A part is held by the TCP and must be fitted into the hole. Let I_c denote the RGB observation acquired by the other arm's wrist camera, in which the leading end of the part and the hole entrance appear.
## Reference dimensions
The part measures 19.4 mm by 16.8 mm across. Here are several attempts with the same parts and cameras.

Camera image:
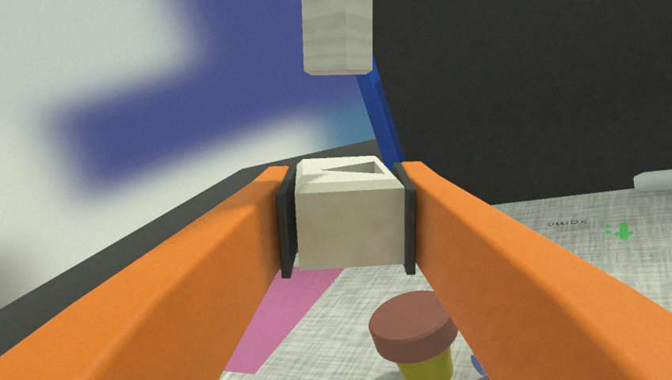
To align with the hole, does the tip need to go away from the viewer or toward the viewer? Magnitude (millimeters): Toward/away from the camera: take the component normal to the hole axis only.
0 mm
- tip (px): x=341, y=74
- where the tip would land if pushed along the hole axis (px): x=344, y=168
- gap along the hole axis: 26 mm

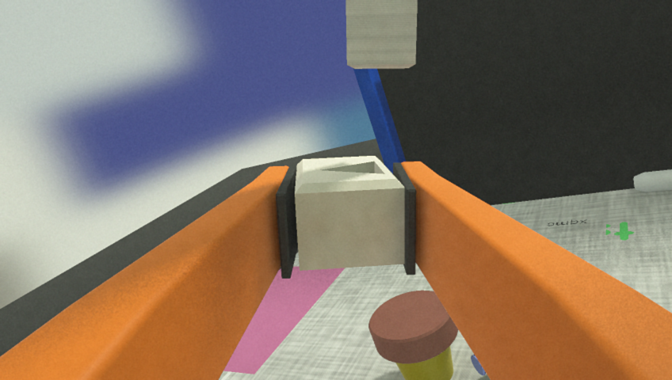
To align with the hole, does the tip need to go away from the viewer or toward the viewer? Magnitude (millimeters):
toward, 13 mm
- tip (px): x=382, y=67
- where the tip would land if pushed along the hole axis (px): x=384, y=159
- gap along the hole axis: 28 mm

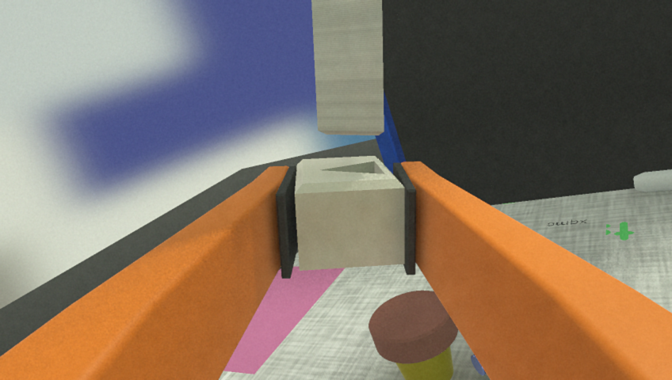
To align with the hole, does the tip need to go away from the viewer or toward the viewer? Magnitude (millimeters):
0 mm
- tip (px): x=358, y=133
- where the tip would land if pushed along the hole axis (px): x=359, y=168
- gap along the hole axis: 10 mm

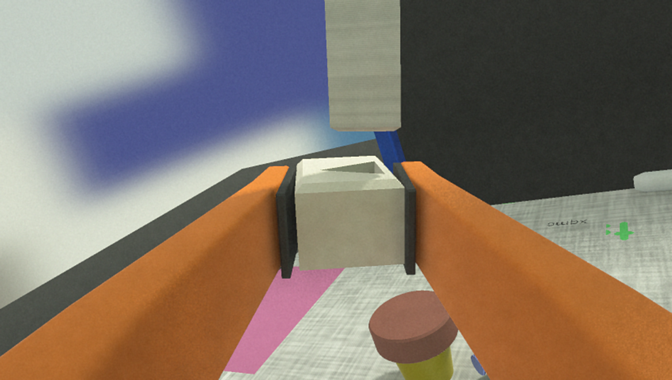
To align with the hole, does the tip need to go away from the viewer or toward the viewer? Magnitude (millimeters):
toward, 1 mm
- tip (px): x=369, y=129
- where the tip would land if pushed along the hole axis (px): x=370, y=167
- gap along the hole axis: 11 mm

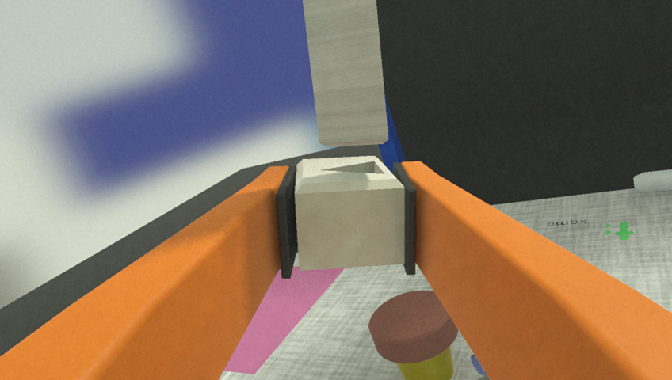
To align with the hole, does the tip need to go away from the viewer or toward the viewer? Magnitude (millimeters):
away, 6 mm
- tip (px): x=361, y=143
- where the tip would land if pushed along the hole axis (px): x=362, y=172
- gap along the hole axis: 8 mm

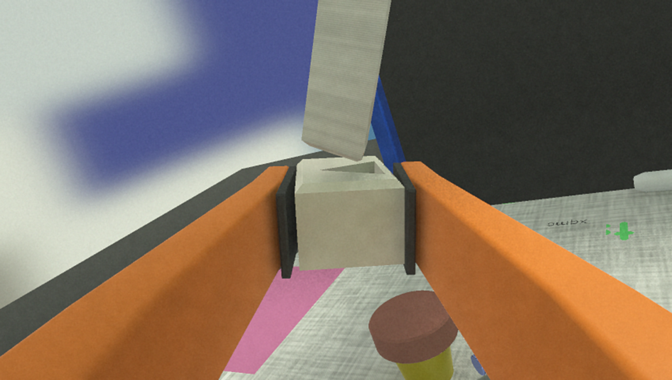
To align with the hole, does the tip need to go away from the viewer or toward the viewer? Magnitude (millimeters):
away, 10 mm
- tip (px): x=342, y=151
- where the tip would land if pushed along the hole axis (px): x=343, y=175
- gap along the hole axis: 6 mm

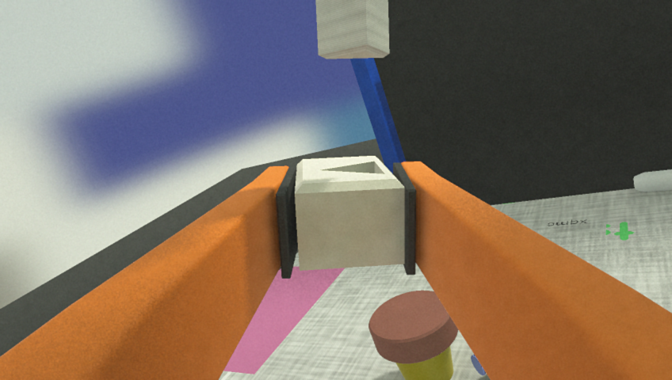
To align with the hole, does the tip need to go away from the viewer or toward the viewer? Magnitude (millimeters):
away, 5 mm
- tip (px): x=358, y=56
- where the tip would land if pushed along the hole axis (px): x=361, y=171
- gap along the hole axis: 30 mm

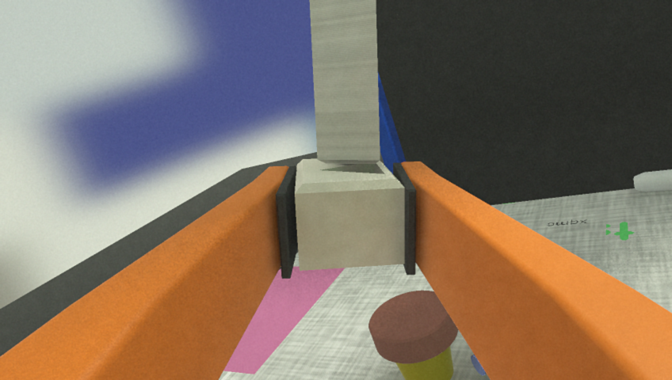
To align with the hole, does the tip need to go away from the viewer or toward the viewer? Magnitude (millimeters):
toward, 4 mm
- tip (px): x=356, y=161
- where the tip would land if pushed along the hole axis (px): x=356, y=165
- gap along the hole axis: 1 mm
